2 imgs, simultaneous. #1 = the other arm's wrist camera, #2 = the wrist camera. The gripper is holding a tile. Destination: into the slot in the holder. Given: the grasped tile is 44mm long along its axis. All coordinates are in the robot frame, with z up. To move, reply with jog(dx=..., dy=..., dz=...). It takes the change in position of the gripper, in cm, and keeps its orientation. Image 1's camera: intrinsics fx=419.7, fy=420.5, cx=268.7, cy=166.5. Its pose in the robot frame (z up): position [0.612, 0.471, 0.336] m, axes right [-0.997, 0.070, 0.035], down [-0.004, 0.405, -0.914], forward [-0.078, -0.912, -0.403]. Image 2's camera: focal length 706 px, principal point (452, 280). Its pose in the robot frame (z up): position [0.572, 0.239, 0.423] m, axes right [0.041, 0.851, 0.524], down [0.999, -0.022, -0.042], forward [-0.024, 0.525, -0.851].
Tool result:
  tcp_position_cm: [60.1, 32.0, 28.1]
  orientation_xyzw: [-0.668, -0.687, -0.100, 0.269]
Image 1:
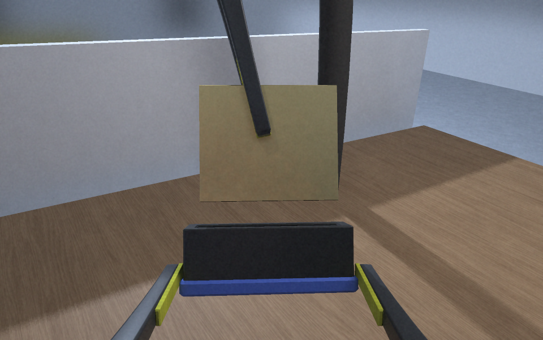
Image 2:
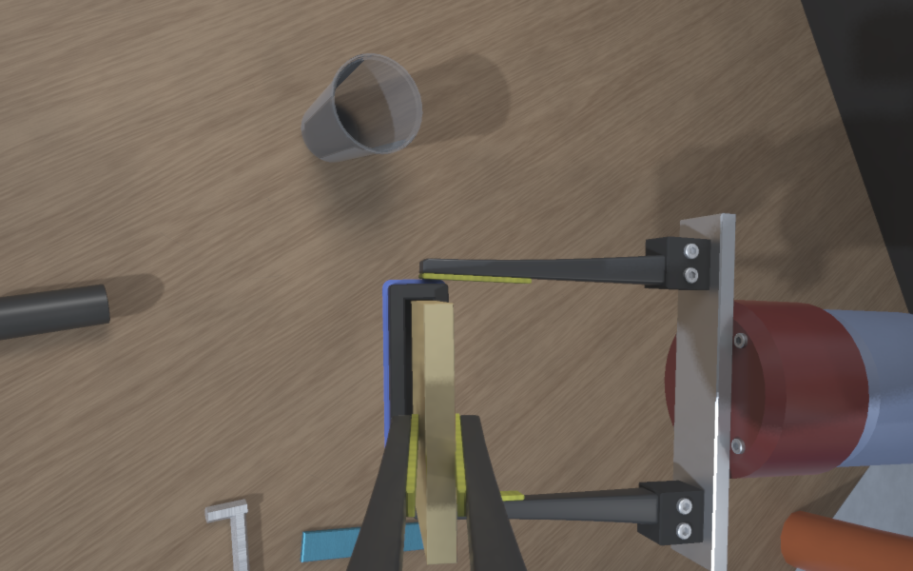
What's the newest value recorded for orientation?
[-0.668, -0.687, -0.100, 0.269]
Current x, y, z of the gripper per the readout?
[60.1, 32.0, 28.1]
